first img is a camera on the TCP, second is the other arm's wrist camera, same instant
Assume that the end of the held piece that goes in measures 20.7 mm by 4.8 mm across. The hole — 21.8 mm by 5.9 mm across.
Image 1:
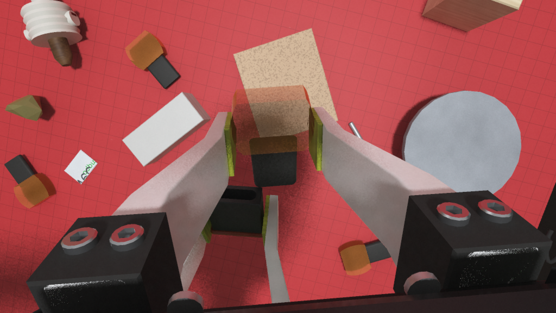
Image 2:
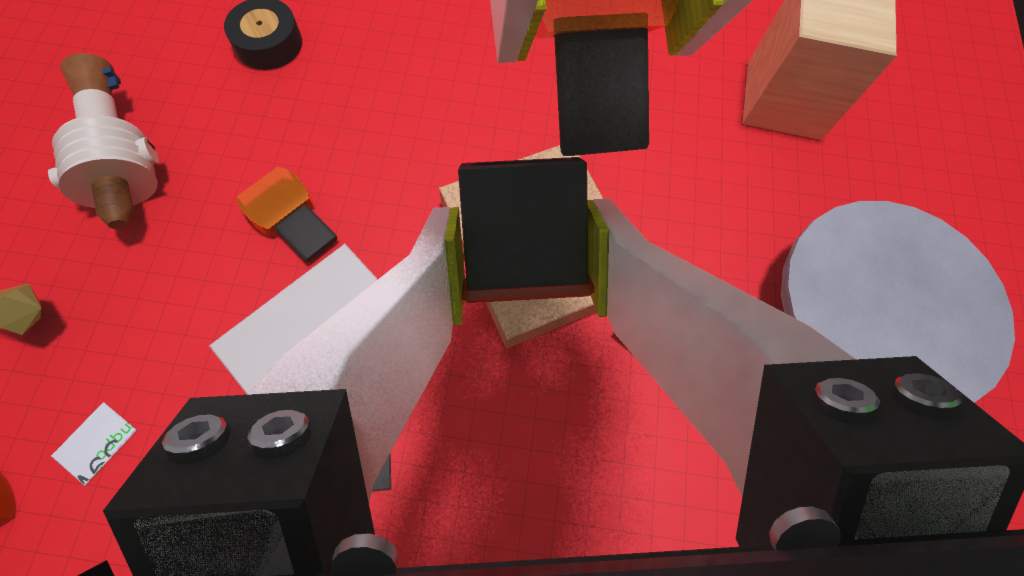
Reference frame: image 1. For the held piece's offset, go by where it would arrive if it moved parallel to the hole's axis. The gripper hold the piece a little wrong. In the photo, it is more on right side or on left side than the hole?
Right side

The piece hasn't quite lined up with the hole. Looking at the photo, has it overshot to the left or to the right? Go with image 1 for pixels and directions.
It has overshot to the right.

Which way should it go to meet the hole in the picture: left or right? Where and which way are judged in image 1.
Left

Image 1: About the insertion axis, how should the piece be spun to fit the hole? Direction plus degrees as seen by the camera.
CW 9°

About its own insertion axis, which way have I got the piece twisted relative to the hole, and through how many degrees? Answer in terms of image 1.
Counterclockwise, through 9 degrees.

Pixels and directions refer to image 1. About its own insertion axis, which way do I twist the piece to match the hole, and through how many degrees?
Clockwise, through 9 degrees.

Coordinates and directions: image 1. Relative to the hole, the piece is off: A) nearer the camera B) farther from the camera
B

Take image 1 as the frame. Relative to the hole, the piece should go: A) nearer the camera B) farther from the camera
A

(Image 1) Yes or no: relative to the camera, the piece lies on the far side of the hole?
Yes

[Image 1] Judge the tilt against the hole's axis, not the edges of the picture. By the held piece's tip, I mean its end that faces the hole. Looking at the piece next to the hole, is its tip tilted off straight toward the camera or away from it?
Its tip is tilted off toward the camera.

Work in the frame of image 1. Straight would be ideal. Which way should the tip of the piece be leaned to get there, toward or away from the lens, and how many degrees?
Away from the lens, 2°

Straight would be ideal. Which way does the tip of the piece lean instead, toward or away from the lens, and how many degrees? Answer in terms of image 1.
Toward the lens, 2°
